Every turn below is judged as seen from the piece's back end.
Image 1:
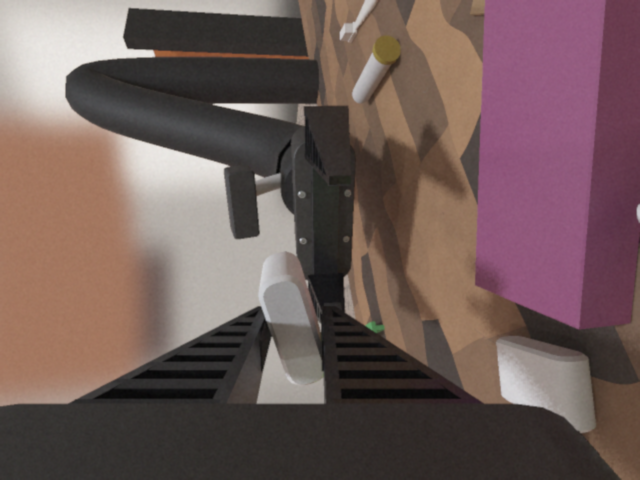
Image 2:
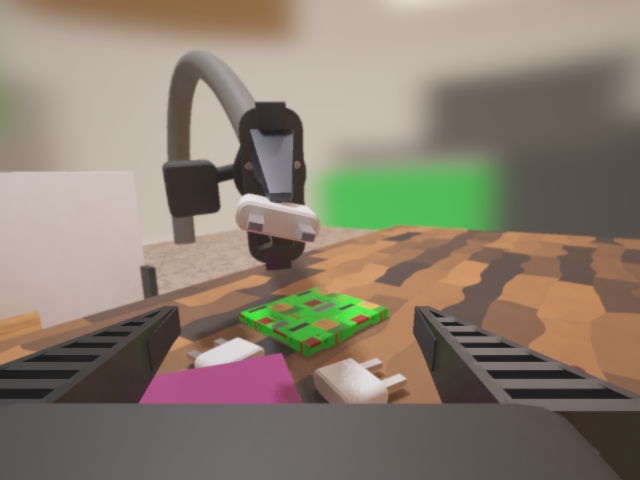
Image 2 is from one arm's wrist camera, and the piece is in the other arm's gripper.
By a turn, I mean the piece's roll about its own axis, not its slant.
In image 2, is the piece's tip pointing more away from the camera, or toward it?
toward
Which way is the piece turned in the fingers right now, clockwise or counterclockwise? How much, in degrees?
counterclockwise, 15 deg
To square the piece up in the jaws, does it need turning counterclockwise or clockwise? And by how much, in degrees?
clockwise, 15 deg
